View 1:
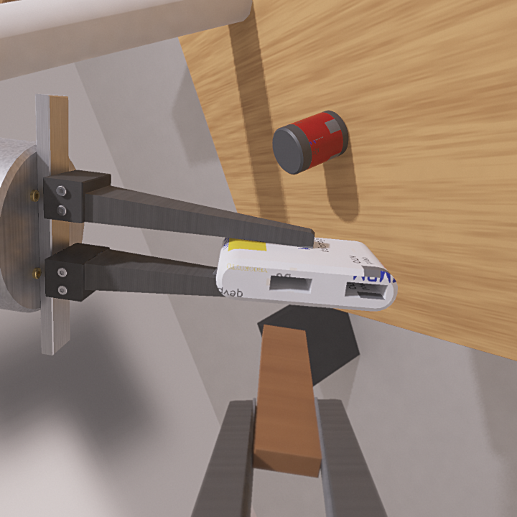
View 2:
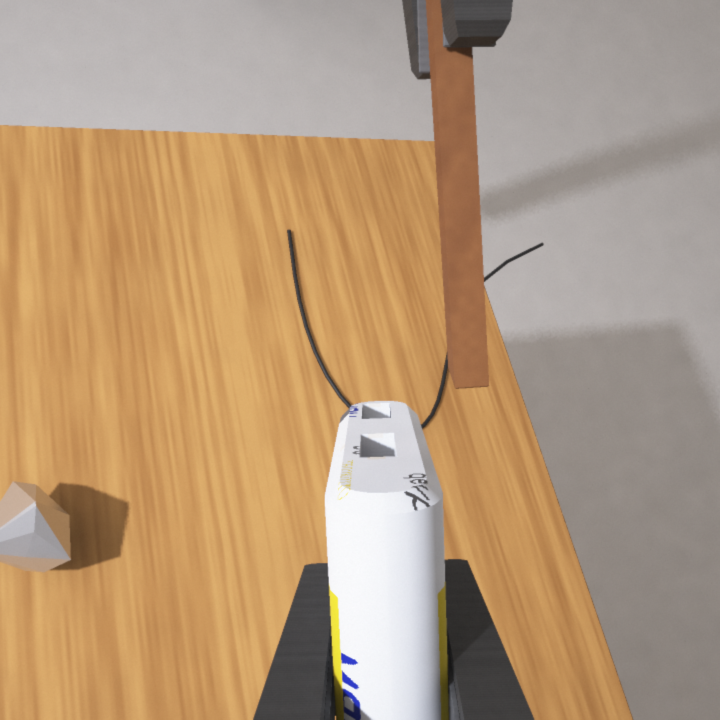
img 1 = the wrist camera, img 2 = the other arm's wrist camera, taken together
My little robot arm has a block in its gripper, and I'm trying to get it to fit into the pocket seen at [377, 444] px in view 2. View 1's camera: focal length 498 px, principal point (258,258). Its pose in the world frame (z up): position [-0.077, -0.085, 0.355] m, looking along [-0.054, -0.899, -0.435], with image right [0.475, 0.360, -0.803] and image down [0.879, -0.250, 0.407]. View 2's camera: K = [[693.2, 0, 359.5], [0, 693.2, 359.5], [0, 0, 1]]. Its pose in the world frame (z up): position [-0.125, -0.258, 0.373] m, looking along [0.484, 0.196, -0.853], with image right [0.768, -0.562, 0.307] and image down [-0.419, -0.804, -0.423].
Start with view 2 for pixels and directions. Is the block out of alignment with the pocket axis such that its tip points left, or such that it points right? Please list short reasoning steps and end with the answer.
Tip at (467,377)
30 mm back along its center line: (456,187)
If it were straight, that would be at (463,187)
The difference has a component of 7.3 px left
At about 6.52 px/mm, that's 7.3 / 6.52 = 1.1 mm
Its rear end leans asin(1.1 / 30) = 2° that way, so its tip points right
So: right
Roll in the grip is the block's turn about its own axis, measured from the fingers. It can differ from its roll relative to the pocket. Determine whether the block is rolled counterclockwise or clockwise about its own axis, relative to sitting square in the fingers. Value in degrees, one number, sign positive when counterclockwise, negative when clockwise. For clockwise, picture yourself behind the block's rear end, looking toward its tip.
-10
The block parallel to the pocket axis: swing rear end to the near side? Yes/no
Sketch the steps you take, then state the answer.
If it were straight, the block would be seen about 81° from end-on
It's seen about 77° from end-on
Its rear end leans 81 - 77 = 4° to the near side, so its tip points to the far side
So: no
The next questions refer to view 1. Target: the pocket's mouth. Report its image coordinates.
(290,284)
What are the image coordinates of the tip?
(283,334)
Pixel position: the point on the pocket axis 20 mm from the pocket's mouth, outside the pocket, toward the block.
(296,305)
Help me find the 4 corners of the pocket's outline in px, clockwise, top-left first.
(270,275), (312,278), (310,293), (269,290)
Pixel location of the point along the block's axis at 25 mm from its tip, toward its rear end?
(284,366)
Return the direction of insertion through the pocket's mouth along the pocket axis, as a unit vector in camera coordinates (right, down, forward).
[-0.02, -0.29, 0.96]
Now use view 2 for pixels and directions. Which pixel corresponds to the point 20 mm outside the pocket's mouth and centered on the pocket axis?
(373,325)
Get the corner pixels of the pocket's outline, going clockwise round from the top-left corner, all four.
(360,434), (393,433), (397,456), (359,457)
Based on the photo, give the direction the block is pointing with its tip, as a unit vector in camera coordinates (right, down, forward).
[0.08, 0.98, 0.19]
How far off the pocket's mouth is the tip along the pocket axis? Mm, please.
11.1 mm
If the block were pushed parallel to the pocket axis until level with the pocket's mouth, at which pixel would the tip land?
(468,443)
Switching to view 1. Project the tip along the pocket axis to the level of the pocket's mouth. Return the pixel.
(281,321)
